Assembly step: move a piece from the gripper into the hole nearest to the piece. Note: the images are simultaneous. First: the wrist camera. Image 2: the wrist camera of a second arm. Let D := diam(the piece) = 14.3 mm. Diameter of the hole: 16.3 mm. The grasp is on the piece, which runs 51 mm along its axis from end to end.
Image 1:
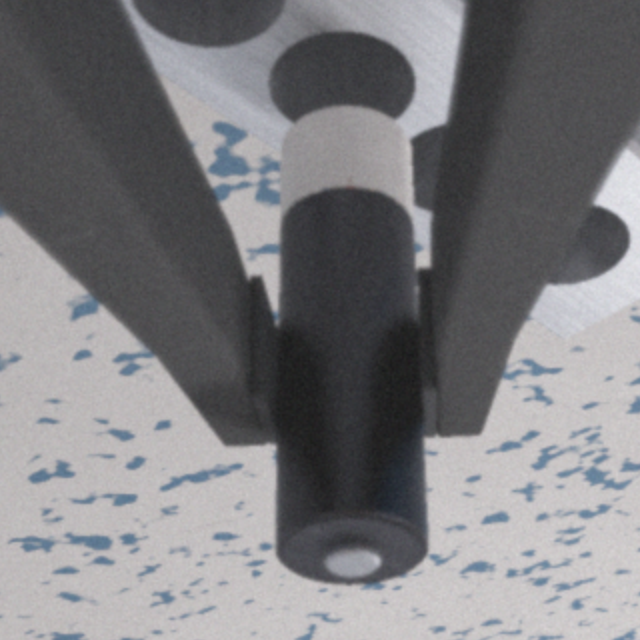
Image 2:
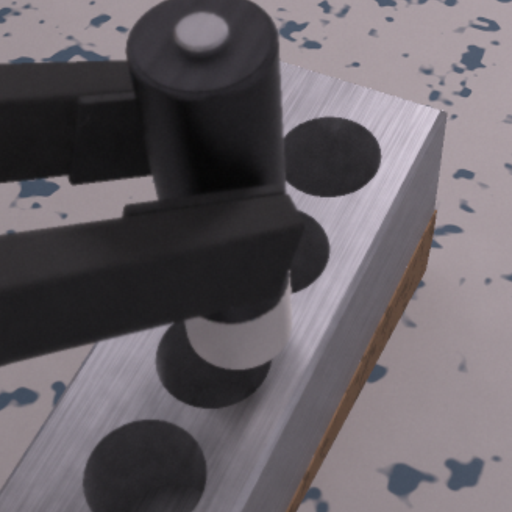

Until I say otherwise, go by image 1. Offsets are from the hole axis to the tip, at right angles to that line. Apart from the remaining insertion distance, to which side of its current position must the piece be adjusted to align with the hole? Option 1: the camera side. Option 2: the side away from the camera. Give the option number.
1
